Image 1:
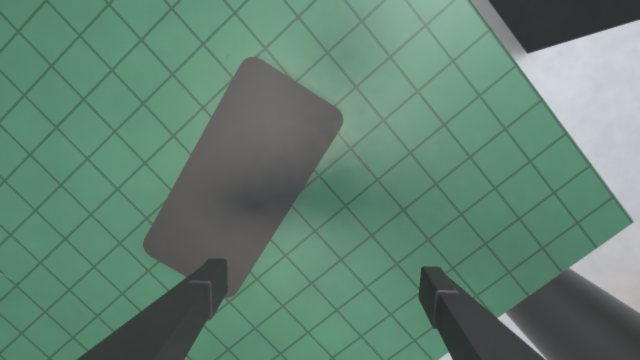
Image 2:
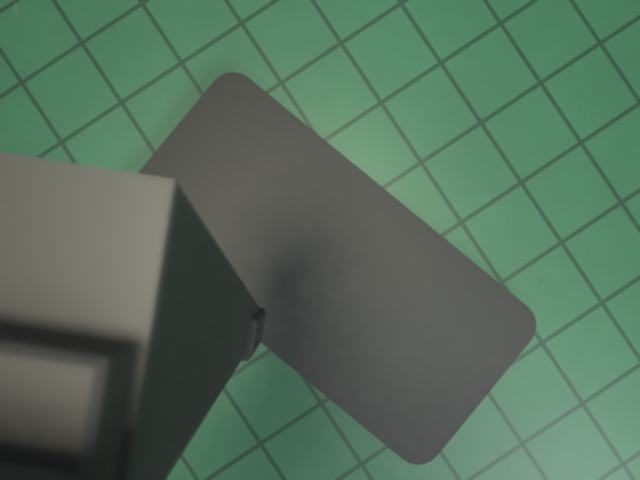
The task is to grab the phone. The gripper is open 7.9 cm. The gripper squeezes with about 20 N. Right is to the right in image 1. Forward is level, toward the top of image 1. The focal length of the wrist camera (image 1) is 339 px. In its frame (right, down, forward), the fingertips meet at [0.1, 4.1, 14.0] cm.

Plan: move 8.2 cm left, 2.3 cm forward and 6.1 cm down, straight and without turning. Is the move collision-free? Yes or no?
Yes

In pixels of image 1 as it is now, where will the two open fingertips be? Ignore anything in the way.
[116, 188] and [251, 193]

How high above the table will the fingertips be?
3.1 cm

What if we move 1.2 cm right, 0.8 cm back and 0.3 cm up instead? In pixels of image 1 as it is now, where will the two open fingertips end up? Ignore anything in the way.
[255, 297] and [449, 305]

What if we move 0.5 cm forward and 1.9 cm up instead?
[211, 288] and [434, 297]

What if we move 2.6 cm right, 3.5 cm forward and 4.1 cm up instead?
[270, 228] and [561, 238]

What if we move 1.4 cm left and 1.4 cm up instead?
[178, 293] and [390, 301]
